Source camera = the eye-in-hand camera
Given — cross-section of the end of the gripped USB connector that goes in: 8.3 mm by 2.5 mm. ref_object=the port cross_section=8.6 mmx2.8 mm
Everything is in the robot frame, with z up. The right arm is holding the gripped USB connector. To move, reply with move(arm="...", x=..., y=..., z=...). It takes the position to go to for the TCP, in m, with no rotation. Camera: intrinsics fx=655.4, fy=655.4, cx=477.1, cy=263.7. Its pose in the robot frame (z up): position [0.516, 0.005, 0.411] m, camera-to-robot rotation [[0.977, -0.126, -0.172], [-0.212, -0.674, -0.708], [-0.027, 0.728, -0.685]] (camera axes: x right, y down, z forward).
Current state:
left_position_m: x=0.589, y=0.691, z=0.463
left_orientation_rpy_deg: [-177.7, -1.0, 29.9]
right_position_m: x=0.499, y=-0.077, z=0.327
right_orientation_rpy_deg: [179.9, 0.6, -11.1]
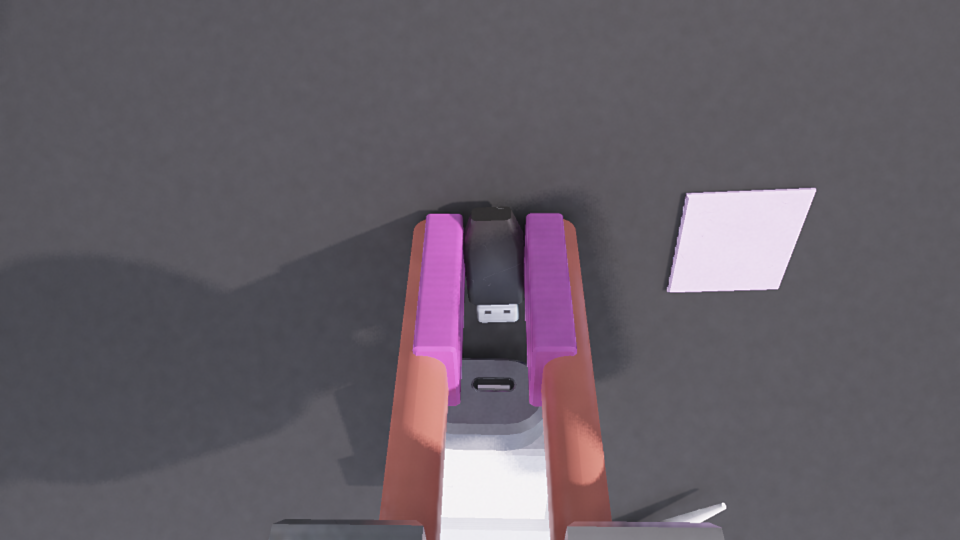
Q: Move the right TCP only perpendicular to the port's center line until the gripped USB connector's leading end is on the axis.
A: move(arm="right", x=0.498, y=-0.077, z=0.333)
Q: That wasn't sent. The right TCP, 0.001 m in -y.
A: move(arm="right", x=0.499, y=-0.078, z=0.327)
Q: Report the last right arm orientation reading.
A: [179.9, 0.6, -11.1]
